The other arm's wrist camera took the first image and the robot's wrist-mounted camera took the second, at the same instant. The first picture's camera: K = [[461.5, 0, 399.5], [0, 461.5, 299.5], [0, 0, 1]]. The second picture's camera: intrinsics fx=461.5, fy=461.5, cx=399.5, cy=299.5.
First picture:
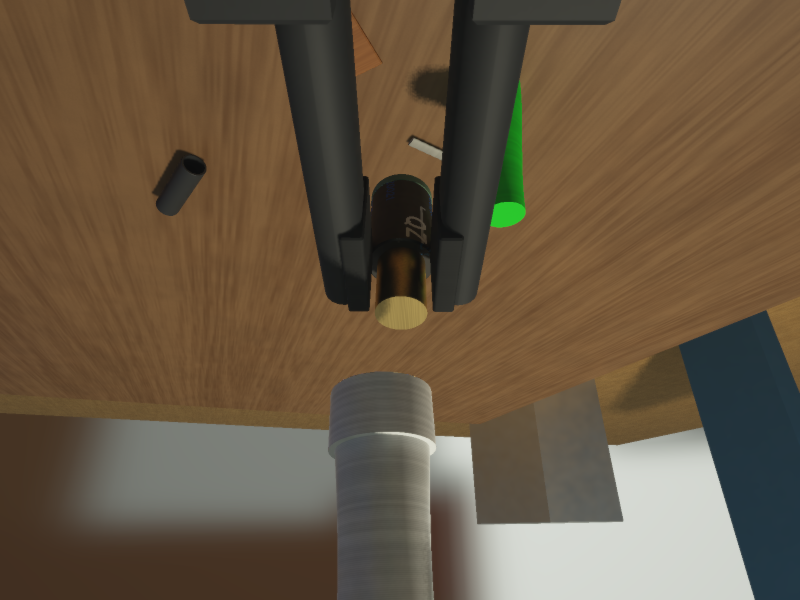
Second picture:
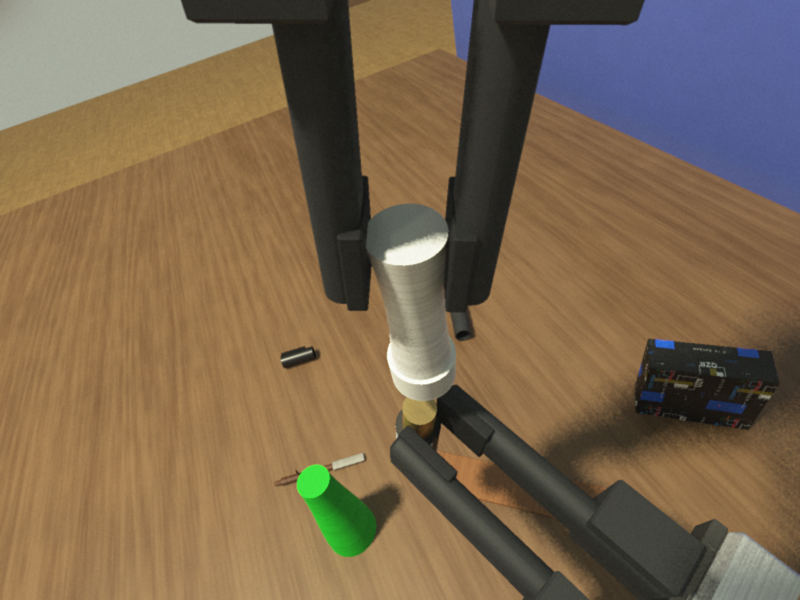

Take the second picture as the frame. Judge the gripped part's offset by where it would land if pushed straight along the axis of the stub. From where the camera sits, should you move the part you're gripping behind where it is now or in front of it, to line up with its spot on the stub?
In front
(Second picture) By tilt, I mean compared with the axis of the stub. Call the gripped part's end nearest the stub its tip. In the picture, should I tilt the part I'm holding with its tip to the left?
Yes
